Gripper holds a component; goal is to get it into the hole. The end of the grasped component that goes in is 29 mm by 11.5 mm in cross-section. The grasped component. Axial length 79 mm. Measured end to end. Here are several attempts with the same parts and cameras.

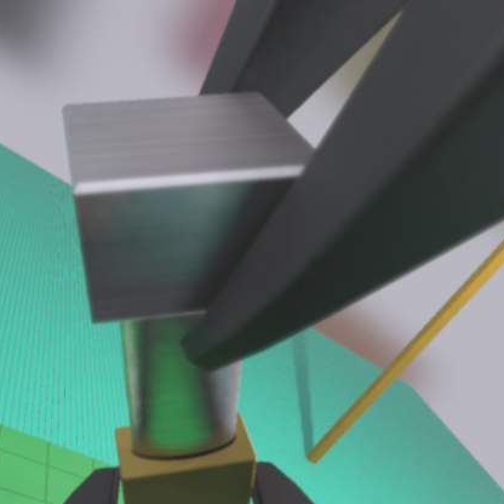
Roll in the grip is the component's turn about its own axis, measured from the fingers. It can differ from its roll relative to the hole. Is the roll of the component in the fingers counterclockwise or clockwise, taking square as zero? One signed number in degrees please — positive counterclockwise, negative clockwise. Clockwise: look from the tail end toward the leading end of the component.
0

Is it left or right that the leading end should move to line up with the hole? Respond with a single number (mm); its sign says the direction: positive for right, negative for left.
0.0

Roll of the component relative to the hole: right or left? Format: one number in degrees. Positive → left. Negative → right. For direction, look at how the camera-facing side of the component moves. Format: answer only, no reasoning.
0

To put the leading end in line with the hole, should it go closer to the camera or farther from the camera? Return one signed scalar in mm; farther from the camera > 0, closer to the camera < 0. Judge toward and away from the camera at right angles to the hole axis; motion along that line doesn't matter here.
0.0
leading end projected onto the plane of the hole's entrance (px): (183, 442)

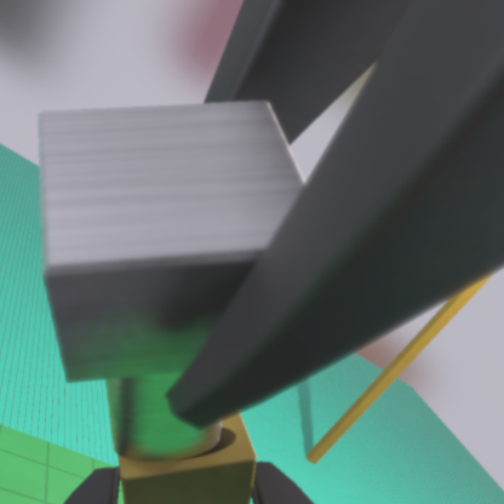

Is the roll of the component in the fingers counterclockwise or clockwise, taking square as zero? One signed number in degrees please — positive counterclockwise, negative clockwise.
0

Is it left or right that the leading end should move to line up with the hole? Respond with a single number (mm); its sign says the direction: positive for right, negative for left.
4.7

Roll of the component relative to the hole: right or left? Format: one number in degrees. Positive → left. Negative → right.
2

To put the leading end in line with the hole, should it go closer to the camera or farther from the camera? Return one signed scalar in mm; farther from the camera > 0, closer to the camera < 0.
2.0
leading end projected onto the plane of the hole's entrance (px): (167, 448)

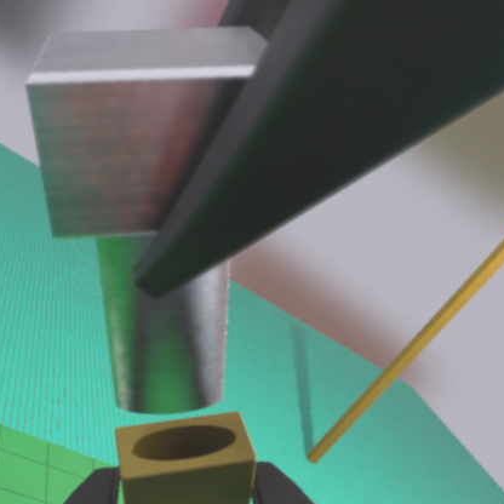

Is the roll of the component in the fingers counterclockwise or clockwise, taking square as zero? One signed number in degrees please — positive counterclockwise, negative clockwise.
6

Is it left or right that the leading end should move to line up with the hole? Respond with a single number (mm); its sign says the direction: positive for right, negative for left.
3.7

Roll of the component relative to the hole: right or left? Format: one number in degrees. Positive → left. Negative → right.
5

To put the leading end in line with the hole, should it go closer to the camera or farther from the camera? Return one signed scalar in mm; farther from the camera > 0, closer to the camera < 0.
-4.4
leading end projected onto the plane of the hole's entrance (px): (170, 431)

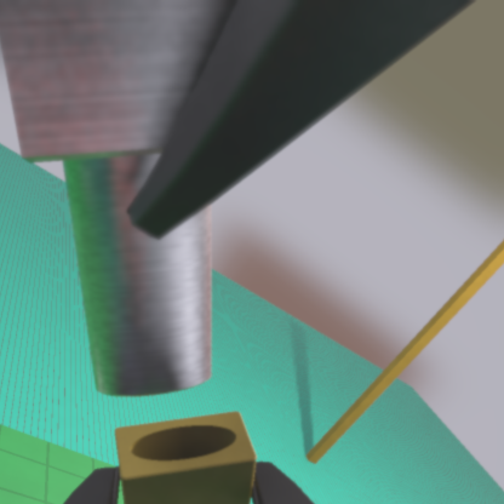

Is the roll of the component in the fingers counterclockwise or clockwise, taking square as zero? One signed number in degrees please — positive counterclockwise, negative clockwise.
0

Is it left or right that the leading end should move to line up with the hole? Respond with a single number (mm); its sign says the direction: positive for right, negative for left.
7.3

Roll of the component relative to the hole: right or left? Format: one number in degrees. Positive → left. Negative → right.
0

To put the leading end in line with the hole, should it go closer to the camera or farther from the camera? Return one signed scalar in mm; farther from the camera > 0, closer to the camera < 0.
0.7
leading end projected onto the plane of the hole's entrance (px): (157, 445)
